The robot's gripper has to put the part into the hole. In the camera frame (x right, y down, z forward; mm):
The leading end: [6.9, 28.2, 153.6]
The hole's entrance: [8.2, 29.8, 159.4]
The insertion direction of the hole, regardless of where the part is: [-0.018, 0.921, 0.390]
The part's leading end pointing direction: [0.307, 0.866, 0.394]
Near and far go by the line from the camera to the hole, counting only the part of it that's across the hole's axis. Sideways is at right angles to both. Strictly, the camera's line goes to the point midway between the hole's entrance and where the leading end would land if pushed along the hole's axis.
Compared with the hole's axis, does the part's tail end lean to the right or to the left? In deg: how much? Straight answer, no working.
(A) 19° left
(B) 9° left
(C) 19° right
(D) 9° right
A
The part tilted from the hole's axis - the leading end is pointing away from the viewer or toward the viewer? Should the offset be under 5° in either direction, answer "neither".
neither
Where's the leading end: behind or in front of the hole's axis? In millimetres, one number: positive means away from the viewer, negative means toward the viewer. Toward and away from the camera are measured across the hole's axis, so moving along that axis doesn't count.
-4.8
